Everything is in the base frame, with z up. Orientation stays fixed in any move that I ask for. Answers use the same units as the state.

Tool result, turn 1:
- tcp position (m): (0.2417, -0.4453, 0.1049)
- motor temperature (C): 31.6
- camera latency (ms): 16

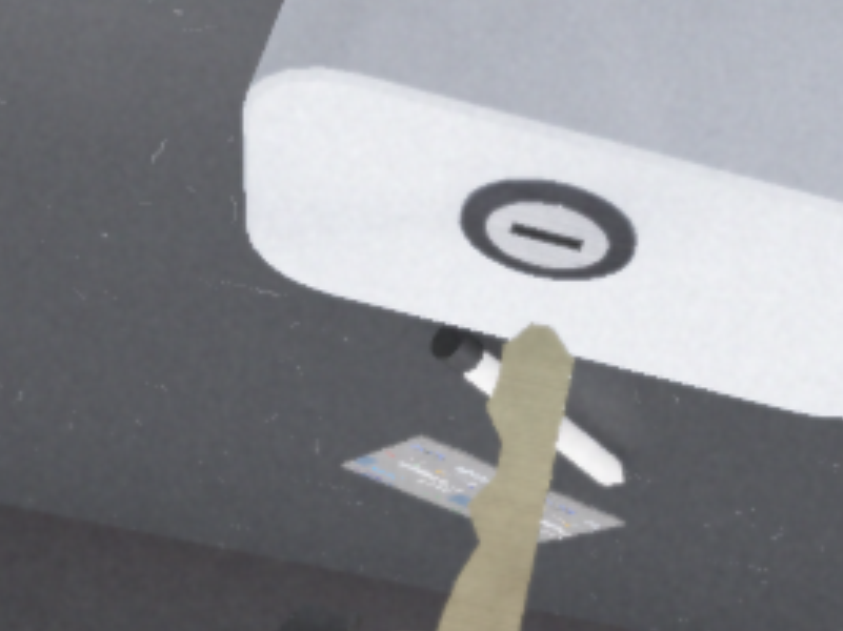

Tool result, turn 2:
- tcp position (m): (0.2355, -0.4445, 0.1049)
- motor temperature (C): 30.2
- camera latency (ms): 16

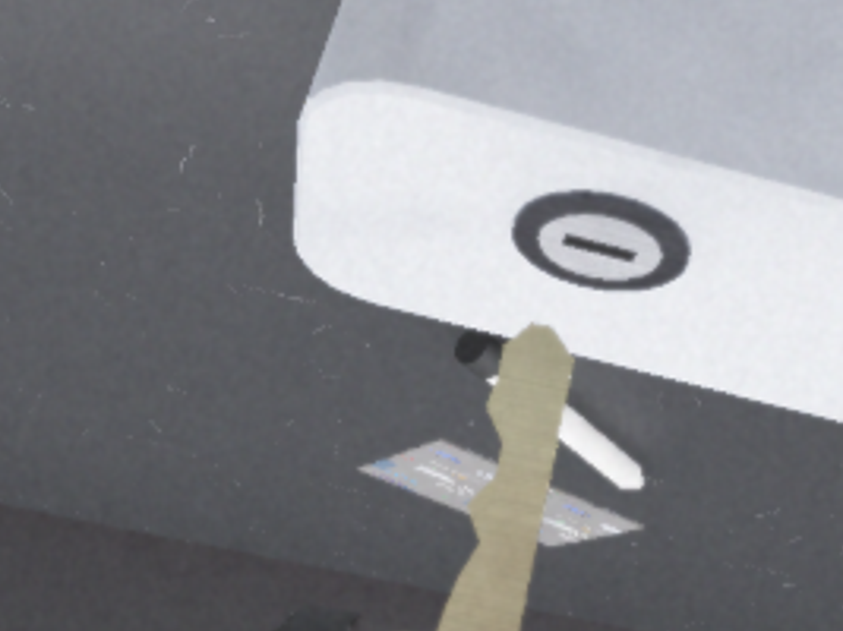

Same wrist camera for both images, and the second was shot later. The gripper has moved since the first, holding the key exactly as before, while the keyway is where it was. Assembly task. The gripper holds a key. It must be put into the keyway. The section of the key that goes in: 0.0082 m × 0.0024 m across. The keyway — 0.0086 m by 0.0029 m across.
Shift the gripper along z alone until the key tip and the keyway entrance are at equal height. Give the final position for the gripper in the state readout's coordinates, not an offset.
(0.2355, -0.4445, 0.0934)

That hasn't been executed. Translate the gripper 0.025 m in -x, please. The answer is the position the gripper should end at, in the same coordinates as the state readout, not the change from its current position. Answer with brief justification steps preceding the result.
Now at (0.2355, -0.4445, 0.1049)
Move by (-0.0250, 0.0000, 0.0000)
x: 0.2355 - 0.0250 = 0.2105
y: -0.4445 + 0.0000 = -0.4445
z: 0.1049 + 0.0000 = 0.1049
Final answer: (0.2105, -0.4445, 0.1049)
